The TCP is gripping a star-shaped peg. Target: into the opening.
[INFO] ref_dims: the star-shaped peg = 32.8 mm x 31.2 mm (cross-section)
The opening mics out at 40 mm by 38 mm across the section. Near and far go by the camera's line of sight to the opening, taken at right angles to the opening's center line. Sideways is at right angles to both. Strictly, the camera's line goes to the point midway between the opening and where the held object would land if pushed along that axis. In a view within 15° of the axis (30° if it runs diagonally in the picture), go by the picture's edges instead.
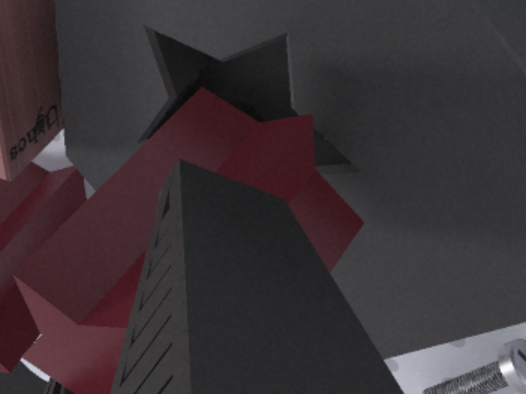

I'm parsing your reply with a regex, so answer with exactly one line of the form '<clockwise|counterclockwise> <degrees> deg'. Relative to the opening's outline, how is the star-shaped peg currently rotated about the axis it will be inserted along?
clockwise 3 deg

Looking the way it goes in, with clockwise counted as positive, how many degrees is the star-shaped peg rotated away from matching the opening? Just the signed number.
+3

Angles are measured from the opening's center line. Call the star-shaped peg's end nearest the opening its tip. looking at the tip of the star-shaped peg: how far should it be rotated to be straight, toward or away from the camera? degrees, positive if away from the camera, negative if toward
+8°

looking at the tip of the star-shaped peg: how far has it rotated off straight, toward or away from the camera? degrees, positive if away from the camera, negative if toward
-8°

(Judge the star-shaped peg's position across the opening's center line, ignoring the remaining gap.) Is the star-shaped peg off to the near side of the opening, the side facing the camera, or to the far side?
near

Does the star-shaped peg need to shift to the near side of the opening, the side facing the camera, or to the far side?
far

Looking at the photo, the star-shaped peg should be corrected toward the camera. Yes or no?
No

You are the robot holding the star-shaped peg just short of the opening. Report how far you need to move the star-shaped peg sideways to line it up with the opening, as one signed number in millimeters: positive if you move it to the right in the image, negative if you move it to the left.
-9.1 mm

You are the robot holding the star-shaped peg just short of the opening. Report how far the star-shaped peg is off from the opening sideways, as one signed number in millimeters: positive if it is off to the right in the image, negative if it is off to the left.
+9.1 mm

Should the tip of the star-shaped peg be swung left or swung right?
It should be swung left.

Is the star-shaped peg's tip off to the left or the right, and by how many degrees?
The right, 5°
